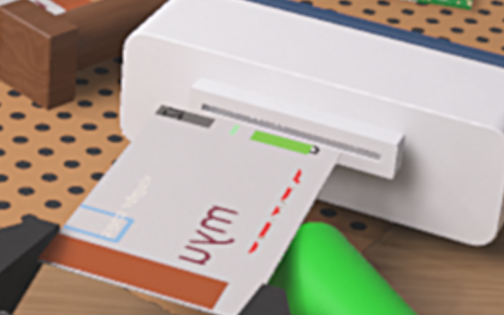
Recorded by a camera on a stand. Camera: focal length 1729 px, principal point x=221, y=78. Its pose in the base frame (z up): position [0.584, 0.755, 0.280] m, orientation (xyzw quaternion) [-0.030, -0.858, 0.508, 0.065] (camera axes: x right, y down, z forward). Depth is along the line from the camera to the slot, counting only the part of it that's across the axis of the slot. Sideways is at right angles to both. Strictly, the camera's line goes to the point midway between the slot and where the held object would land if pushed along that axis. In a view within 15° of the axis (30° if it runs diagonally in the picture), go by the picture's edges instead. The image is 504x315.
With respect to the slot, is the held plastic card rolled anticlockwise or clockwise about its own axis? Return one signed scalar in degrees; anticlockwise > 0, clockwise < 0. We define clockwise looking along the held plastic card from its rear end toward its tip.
-1

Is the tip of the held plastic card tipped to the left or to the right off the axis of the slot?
left

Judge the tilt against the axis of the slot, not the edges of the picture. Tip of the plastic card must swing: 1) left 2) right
2

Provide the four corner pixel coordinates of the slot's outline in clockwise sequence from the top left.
x=202, y=103, x=380, y=154, x=379, y=161, x=202, y=110

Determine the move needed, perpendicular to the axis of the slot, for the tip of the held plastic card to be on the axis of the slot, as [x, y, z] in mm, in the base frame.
[-7.0, 4.1, -4.2]

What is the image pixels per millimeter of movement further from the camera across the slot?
2.9

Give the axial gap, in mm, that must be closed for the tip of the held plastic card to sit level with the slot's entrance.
11.2 mm

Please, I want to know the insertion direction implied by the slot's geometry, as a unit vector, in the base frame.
[-0.50, -0.86, 0.00]

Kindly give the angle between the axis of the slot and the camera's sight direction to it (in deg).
35

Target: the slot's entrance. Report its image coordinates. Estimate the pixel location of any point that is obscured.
x=289, y=132

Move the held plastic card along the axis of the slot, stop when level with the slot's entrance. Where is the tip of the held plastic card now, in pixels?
x=265, y=112

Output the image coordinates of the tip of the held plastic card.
x=250, y=129

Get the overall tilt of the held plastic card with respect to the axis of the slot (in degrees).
4
